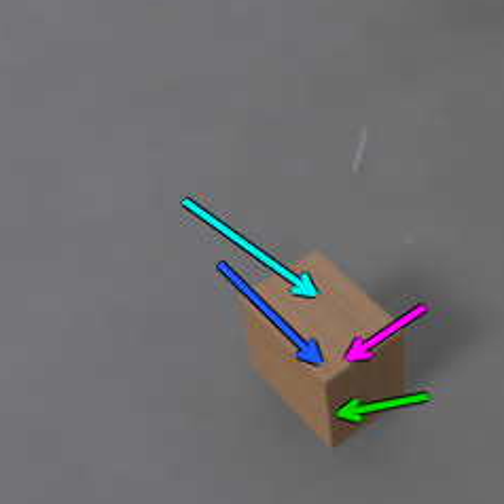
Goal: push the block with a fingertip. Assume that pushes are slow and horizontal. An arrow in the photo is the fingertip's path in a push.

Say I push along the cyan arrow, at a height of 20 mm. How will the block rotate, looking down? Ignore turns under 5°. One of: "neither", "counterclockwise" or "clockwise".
clockwise
